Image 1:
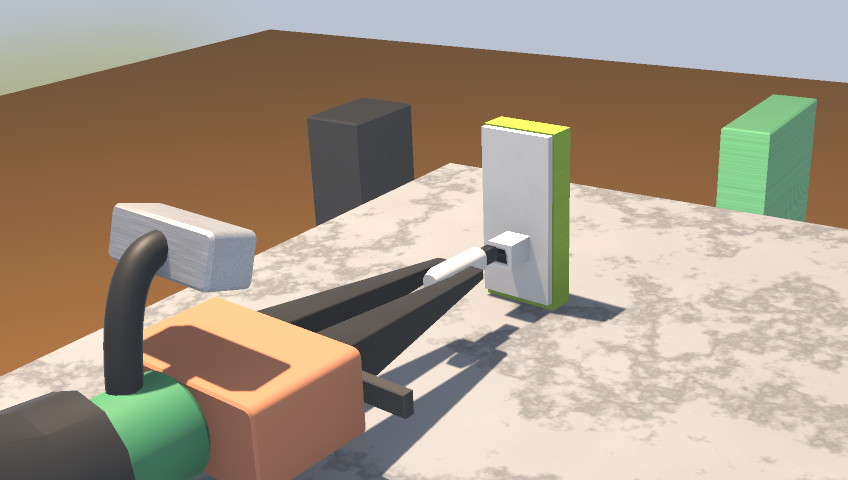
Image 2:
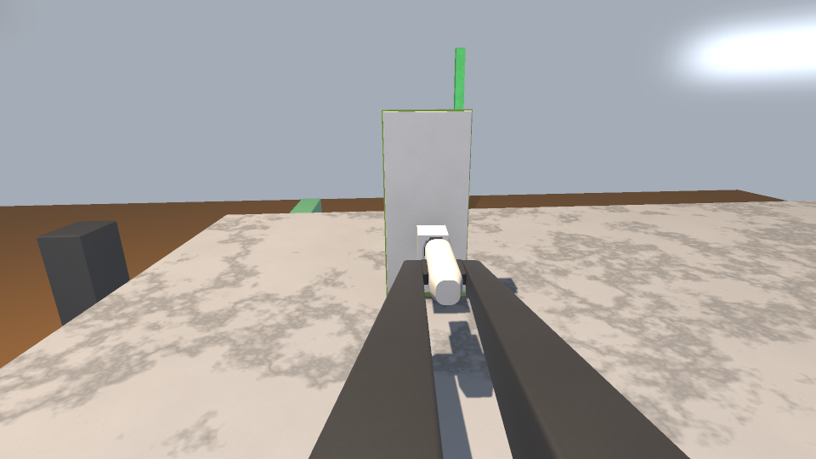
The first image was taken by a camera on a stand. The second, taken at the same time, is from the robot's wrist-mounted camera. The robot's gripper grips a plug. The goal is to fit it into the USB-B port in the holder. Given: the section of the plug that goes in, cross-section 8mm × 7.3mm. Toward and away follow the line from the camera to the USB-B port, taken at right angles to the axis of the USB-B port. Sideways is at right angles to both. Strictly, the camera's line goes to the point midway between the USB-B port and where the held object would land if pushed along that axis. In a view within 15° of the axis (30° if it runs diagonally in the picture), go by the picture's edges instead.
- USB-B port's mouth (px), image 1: (500, 255)
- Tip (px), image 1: (491, 251)
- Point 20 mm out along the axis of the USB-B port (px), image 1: (477, 267)
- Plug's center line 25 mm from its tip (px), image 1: (463, 266)
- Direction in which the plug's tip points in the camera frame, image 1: [0.62, -0.29, 0.73]
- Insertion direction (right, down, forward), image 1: [0.63, -0.31, 0.71]
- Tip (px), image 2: (435, 244)
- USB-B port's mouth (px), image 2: (433, 249)
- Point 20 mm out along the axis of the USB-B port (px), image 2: (435, 264)
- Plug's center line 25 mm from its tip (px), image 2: (440, 263)
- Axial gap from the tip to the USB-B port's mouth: 9 mm
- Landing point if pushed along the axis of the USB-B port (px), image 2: (434, 238)
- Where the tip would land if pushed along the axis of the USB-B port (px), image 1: (501, 246)
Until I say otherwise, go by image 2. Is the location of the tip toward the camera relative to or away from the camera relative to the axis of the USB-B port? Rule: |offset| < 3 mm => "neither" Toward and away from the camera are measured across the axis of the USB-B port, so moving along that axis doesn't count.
Toward
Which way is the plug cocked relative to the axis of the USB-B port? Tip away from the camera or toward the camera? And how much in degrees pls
Away, 1°
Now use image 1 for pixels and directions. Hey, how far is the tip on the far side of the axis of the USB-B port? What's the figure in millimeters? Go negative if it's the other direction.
-4
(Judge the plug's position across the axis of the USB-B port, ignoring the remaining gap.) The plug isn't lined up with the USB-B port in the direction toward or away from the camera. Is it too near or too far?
Too near
